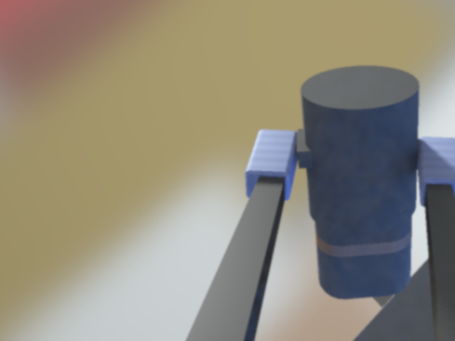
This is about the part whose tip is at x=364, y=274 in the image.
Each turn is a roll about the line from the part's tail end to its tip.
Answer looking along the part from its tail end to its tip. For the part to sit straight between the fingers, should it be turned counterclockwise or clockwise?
Clockwise

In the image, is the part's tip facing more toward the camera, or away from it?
Away

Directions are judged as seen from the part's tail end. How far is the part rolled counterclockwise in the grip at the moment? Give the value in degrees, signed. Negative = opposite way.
8

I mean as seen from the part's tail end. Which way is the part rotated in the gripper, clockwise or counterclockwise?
Counterclockwise
